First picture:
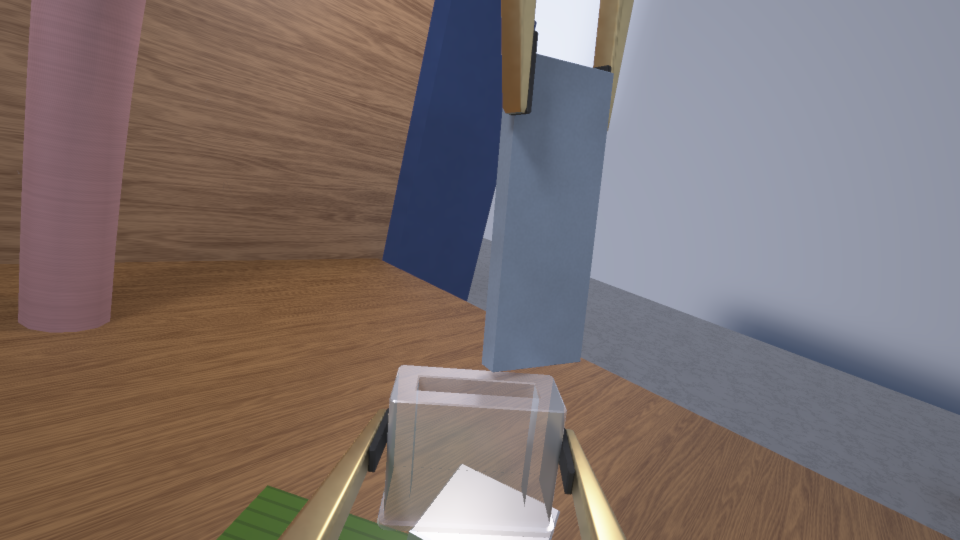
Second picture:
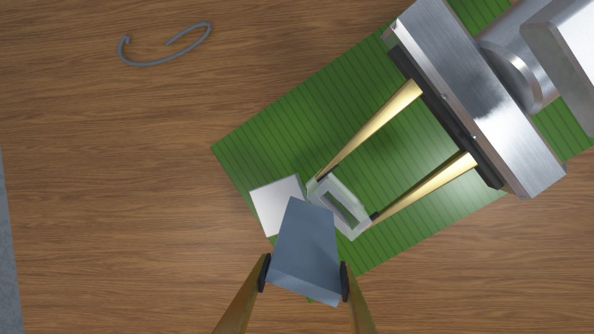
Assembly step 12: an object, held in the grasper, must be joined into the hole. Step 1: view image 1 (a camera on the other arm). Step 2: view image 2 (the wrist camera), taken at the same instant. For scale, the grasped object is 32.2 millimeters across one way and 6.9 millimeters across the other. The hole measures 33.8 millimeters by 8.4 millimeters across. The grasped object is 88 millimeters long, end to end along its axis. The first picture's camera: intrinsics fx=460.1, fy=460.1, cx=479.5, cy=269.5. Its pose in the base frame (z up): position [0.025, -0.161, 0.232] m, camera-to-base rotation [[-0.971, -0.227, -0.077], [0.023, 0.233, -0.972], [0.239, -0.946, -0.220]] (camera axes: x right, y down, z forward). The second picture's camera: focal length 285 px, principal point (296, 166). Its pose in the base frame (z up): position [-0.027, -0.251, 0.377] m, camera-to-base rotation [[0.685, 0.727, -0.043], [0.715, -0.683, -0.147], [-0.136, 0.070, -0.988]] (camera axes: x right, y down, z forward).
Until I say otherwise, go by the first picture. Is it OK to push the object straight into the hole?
Not yet. Tilt the object's back end 4° nearer to the camera, pivoting on its leading end. Turn it 24° clockwise, as seen from its back end. Shift the object 15.2 mm to the left and 15.6 mm nearer to the camera. Then push it straight in.
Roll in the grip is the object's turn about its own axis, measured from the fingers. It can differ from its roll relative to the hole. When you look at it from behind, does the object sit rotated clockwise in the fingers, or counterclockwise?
clockwise
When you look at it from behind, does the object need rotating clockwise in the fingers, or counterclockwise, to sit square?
counterclockwise
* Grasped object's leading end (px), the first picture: (532, 363)
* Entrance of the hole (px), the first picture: (478, 386)
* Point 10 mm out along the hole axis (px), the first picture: (481, 353)
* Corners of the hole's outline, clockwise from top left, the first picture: (419, 375), (534, 383), (539, 397), (416, 389)
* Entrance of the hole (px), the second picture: (340, 210)
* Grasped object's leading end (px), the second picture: (310, 207)
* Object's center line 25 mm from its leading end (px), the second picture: (308, 222)
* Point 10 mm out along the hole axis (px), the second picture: (341, 215)
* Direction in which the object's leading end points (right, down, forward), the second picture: [0.08, -0.24, 0.97]
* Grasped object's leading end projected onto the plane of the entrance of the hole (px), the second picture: (310, 206)
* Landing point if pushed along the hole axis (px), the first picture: (531, 369)
